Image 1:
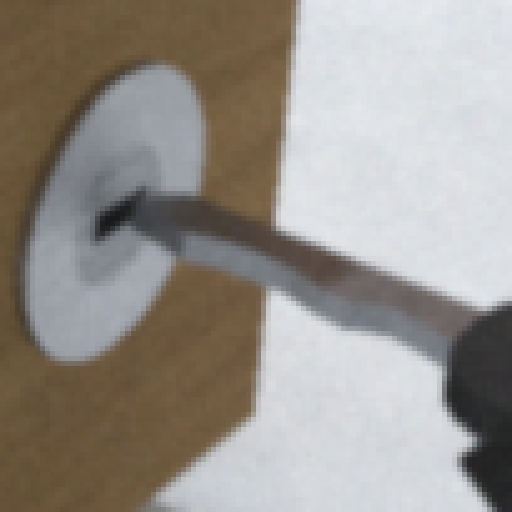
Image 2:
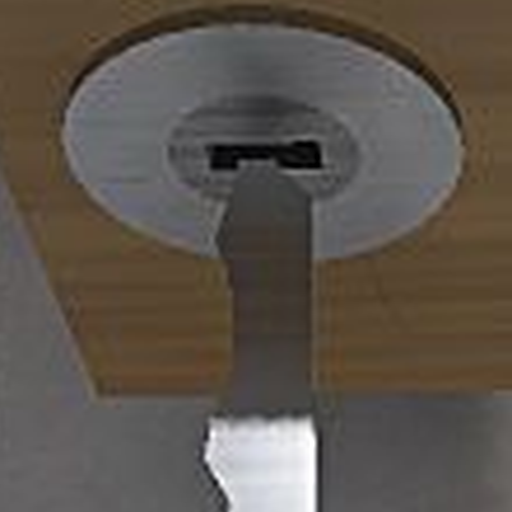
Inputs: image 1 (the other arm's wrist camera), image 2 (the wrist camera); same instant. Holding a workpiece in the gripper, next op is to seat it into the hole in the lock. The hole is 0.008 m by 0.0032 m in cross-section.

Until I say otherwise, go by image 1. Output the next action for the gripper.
Swing the workpiece's rear end 2 degrees toward the camera, pivoting on its tip. Turn it 2 degrees counterclockwise, as seen from its rear end. Shift the workpiece 1.0 mm down in the image and 1.0 mm away from the camera. Then slide it straight in.
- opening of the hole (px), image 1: (118, 215)
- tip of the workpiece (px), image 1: (138, 210)
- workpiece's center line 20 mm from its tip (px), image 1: (340, 292)
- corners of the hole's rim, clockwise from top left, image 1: (94, 215), (144, 183), (142, 214), (92, 247)
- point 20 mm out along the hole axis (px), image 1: (315, 292)
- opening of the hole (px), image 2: (264, 155)
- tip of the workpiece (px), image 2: (257, 170)
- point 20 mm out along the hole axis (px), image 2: (254, 411)
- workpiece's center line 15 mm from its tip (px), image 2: (257, 366)
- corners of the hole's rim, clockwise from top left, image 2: (204, 143), (319, 140), (323, 168), (211, 170)
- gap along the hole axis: 2.1 mm
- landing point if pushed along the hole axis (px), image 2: (258, 144)
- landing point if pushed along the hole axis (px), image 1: (118, 202)
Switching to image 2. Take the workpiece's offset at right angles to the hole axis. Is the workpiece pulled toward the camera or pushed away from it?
pulled
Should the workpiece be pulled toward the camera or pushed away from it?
pushed
